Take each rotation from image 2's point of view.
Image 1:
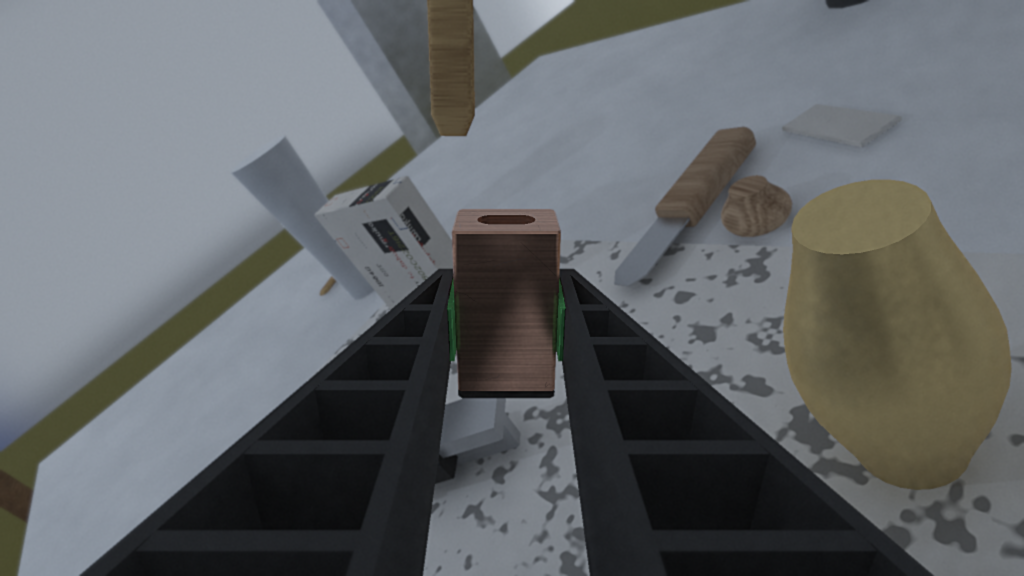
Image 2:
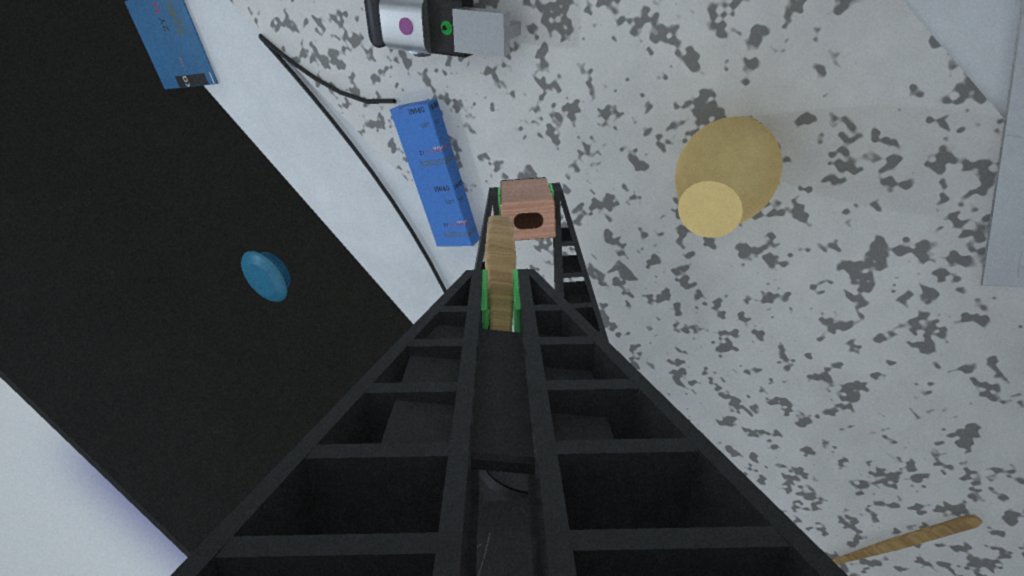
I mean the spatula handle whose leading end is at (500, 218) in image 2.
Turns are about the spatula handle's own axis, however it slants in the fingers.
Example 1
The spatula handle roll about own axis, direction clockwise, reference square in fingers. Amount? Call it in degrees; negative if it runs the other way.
6.9

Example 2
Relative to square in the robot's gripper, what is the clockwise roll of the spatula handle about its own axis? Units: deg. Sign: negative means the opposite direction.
6.9
